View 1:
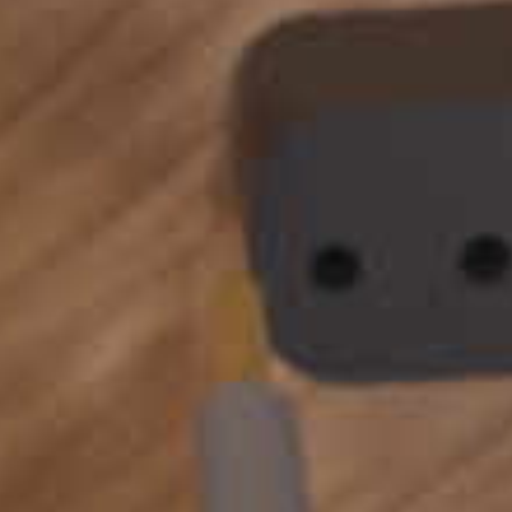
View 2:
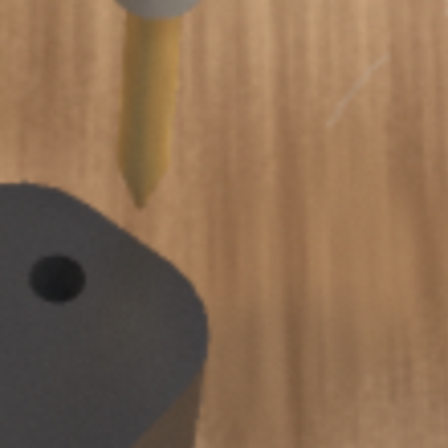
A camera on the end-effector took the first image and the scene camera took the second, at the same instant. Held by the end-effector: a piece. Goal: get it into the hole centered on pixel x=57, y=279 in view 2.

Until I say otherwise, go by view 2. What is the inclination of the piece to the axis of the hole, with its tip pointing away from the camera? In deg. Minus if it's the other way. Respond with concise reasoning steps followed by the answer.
If it were straight, the piece would be seen about 35° from end-on
It's seen about 37° from end-on
Its back end leans 37 - 35 = 2° farther from the camera, so its tip points closer to the camera
Answer: -2
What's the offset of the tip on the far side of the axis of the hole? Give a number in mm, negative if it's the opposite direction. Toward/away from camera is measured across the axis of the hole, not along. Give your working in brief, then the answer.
View 2: tip at (139, 207), hole at (57, 279)
View 1: tip at (233, 268), hole at (335, 269)
Let g be the gap along the axis, d the offset away from view 2's camera, and s the offset to the right in view 2
s ≈ 7.6 mm
In view 2 it looks 7.9 mm out along the axis: 0.55 g + 0.83 d - 0.01 s = 7.9
In view 1 it looks -10.5 mm across the axis (right is positive): -0.93 d - 0.37 s = -10.5
Solving: g = 2.0 mm, d = 8.3 mm
Answer: 8.3
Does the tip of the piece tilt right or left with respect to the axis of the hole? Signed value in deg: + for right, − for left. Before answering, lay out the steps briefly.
Tip at (139, 207)
30 mm back along its center line: (153, 20)
If it were straight, that would be at (158, 30)
The difference has a component of 6.0 px left
At about 10.42 px/mm, that's 6.0 / 10.42 = 0.6 mm
Its back end leans asin(0.6 / 30) = 1° that way, so its tip points right
Answer: 1
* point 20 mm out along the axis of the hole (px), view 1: (355, 342)
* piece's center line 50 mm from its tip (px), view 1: (253, 503)
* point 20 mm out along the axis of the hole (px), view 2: (66, 164)
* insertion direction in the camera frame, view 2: [-0.04, 0.65, 0.76]
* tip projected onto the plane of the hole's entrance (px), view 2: (138, 218)
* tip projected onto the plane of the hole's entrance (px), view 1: (232, 261)
